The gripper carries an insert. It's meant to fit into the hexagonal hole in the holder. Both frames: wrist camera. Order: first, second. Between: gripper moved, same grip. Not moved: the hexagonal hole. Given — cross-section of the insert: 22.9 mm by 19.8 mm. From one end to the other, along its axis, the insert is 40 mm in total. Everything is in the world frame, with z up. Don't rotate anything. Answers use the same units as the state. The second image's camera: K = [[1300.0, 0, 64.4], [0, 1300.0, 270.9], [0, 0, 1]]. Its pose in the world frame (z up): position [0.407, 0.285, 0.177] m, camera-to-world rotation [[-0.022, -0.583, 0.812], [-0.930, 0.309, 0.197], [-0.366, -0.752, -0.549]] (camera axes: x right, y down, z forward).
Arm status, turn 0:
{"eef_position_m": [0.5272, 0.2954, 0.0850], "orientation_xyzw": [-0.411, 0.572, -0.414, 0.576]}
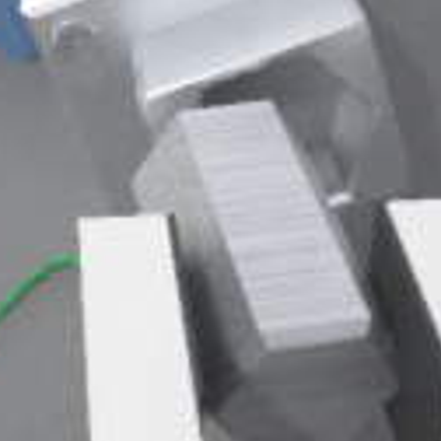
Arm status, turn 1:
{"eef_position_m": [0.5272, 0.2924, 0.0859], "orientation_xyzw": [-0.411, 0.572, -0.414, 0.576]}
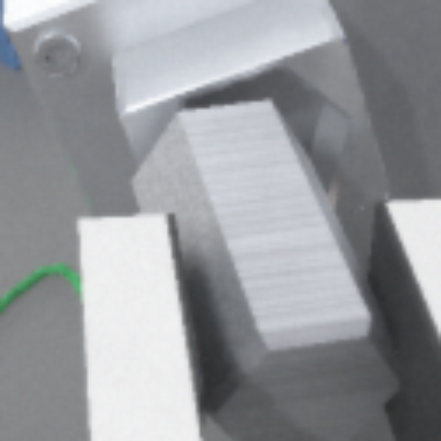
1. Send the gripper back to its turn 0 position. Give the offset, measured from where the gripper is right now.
[0.0000, 0.0030, -0.0009]
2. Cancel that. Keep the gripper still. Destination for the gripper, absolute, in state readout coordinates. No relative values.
[0.5272, 0.2924, 0.0859]
